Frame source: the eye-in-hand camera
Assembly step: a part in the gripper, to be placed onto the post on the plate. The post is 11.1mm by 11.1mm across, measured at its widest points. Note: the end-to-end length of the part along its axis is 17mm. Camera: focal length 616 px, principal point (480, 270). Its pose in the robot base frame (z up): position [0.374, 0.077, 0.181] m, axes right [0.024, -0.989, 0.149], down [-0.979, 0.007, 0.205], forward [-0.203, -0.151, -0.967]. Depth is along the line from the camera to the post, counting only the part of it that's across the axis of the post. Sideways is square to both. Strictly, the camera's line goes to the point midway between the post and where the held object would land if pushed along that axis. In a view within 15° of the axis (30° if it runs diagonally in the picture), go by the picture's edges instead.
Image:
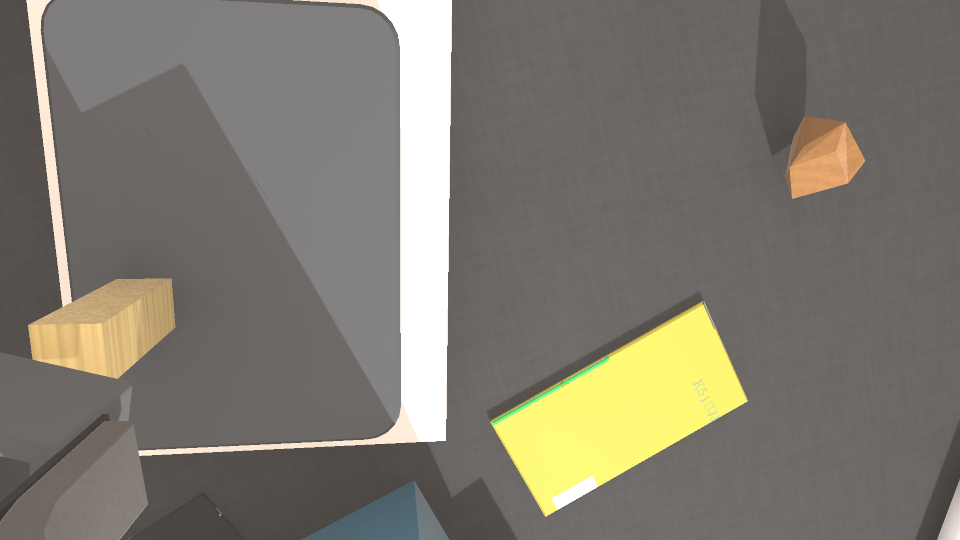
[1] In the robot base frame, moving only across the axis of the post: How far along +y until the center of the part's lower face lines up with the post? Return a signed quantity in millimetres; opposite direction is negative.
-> 2
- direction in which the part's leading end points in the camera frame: [0.00, -0.29, 0.96]
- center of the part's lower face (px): (59, 425)
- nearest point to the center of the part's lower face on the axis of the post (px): (37, 378)
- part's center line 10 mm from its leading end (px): (11, 463)
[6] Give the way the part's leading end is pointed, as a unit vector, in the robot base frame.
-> [0.09, -0.15, -0.99]
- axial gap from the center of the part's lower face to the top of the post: 10 mm
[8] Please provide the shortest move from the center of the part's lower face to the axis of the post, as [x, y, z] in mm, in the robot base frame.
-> [7.7, 2.2, 0.0]
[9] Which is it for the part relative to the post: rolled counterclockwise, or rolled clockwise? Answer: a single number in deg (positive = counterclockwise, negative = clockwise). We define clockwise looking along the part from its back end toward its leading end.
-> -13
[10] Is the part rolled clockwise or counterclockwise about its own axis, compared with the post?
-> clockwise
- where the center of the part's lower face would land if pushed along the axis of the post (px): (88, 399)
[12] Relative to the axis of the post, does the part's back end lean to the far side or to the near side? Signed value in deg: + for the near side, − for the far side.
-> -10
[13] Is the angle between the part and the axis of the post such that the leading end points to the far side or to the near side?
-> near side
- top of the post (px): (69, 356)
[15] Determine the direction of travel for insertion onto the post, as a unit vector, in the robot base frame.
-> [0.00, 0.00, -1.00]
